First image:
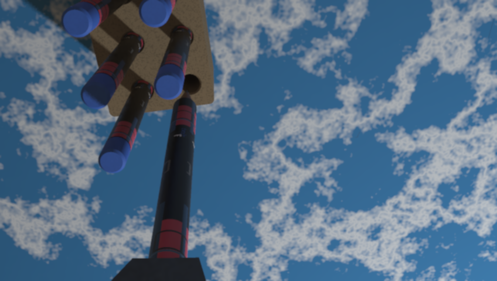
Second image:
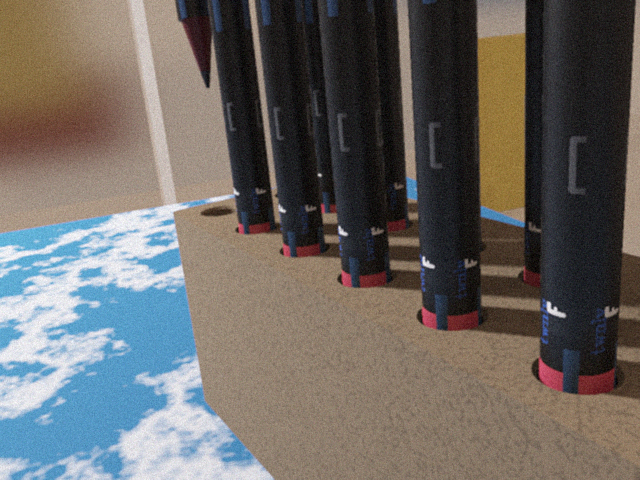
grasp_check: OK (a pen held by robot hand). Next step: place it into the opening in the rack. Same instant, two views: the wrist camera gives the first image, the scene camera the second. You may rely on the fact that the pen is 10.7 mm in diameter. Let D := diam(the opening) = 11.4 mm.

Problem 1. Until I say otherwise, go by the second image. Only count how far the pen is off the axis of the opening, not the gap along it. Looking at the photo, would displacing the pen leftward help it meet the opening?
Yes
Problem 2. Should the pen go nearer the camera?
No
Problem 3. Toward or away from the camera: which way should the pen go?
Away from the camera
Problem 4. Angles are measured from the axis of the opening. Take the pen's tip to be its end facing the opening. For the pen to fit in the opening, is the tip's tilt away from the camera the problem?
No
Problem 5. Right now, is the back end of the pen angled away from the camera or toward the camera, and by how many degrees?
Away from the camera, 6 degrees
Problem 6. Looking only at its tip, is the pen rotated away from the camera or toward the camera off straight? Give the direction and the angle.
Toward the camera, 6°
